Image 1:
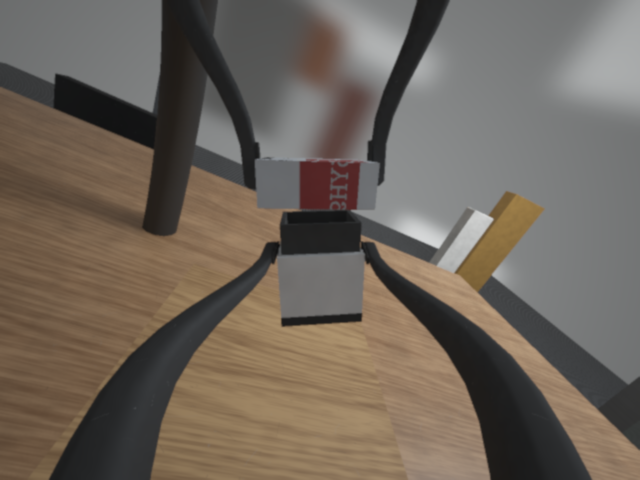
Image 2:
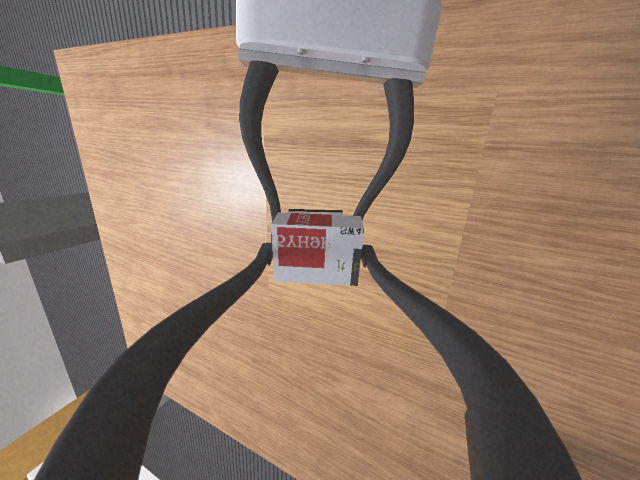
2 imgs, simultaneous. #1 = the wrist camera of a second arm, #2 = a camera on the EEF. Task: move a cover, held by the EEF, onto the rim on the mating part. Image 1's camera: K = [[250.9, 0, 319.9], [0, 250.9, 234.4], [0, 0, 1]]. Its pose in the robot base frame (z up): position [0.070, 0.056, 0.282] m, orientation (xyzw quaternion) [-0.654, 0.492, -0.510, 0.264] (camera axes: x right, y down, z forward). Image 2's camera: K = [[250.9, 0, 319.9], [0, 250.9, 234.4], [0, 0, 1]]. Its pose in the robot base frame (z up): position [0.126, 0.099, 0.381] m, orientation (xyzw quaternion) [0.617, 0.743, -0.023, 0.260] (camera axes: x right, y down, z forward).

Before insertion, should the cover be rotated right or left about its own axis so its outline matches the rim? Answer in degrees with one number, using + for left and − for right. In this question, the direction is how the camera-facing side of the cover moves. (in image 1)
-1
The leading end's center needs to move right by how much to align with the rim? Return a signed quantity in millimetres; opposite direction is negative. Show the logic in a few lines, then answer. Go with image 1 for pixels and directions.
Leading end at (314, 201), rim at (318, 216)
Gap along the axis ≈ 12.8 mm
Pushed straight on, it lands at (315, 227)
Its miss has a component of 3.5 px left
Scale that way ≈ 1.95 px/mm
Offset = 3.5 / 1.95 = 1.8 mm
Answer: +1.8
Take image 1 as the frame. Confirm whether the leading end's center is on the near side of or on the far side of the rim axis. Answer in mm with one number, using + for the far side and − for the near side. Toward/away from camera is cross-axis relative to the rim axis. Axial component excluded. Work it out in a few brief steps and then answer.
Image 1: leading end at (314, 201), rim at (318, 216)
Image 2: leading end at (318, 241), rim at (313, 261)
Let g be the gap along the axis, d the offset away from image 1's camera, and s the offset to the right in image 1
s ≈ -1.8 mm
In image 1 it looks 7.1 mm out along the axis: 0.97 g + 0.25 d = 7.1
In image 2 it looks -11.7 mm out along the axis: 0.5 g + 0.86 d - 0.02 s = -11.7
Solving: g = 12.7 mm, d = -21.1 mm
Answer: -21.1
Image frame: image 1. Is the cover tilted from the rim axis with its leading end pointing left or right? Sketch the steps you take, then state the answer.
Leading end at (314, 201)
10 mm back along its center line: (315, 178)
If it were straight, that would be at (314, 178)
The difference has a component of 0.9 px right
At about 2.25 px/mm, that's 0.9 / 2.25 = 0.4 mm
Its tail end leans asin(0.4 / 10) = 2° that way, so its leading end points left
Answer: Left
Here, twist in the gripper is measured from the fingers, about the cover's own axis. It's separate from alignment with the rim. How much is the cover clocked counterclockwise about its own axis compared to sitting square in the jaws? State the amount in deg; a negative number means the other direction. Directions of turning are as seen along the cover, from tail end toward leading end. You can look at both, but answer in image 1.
-1
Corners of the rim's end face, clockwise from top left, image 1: (282, 211), (350, 209), (361, 222), (279, 225)
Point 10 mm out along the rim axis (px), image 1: (318, 198)
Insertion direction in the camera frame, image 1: [0.01, 0.95, 0.32]
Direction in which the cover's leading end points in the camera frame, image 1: [-0.03, 0.95, 0.32]
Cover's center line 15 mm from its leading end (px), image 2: (316, 253)
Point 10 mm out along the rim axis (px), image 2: (312, 268)
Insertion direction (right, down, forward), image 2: [0.01, -0.41, 0.91]
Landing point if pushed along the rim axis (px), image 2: (318, 232)
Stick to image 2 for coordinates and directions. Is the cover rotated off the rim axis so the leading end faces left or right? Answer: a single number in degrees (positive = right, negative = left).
+2
